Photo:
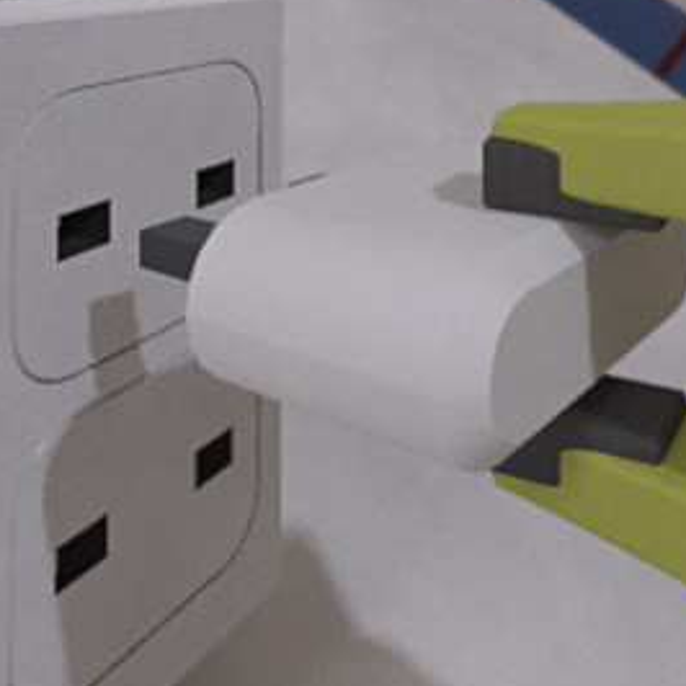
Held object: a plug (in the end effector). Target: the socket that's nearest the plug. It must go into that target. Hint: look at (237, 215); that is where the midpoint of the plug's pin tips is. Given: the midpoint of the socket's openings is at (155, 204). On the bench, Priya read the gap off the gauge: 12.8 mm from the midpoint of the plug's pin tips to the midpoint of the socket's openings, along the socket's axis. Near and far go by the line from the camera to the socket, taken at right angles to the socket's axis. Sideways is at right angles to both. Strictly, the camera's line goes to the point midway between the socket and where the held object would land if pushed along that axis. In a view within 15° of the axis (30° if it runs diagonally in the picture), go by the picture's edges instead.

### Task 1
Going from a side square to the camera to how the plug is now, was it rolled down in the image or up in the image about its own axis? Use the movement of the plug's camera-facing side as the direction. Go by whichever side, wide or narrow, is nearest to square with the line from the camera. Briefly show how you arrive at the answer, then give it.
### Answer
Across its leading end, its midline runs from (237, 198) to (237, 231)
Square to the camera, that would run from (242, 198) to (232, 232)
So it's rolled about 23° down in the image
Answer: Down
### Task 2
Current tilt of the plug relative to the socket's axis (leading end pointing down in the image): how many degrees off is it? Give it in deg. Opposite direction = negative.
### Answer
-2
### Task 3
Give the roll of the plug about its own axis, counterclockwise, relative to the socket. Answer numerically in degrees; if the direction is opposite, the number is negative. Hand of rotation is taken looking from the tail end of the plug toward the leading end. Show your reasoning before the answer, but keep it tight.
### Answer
Across its leading end, its midline runs from (237, 198) to (237, 231)
Matched to the socket, that would run from (237, 198) to (237, 231)
So it's rolled about 0°
Answer: 0
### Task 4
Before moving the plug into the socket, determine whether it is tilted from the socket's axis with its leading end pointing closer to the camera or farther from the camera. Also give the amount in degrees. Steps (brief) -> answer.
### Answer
Leading end at (237, 215)
30 mm back along its center line: (437, 262)
If it were straight, that would be at (458, 254)
The difference has a component of 16.8 px closer to the camera
At about 4.26 px/mm, that's 16.8 / 4.26 = 3.9 mm
Its tail end leans asin(3.9 / 30) = 7° that way, so its leading end points farther from the camera
Answer: 7° farther
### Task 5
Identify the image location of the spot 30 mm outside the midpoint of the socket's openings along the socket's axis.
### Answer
(355, 240)
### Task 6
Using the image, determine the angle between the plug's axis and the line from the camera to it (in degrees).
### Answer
44
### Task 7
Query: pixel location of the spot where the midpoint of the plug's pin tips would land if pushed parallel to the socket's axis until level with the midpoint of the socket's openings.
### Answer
(157, 200)
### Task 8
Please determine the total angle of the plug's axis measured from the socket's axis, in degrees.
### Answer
8
